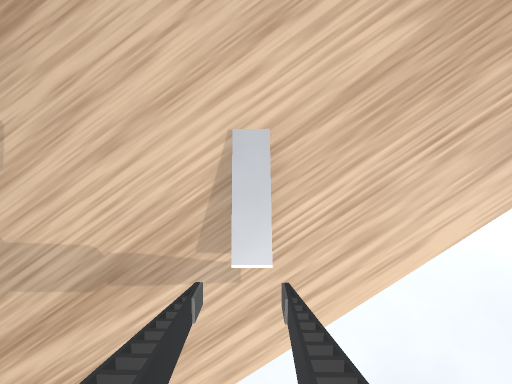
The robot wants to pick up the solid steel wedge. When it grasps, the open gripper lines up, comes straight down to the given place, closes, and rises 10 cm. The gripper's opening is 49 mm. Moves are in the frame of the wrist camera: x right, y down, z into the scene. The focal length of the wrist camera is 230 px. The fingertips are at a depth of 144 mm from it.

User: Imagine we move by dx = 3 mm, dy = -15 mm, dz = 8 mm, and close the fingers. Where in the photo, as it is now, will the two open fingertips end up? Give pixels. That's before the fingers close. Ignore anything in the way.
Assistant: (210, 264) and (284, 265)

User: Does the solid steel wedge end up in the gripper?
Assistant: Yes
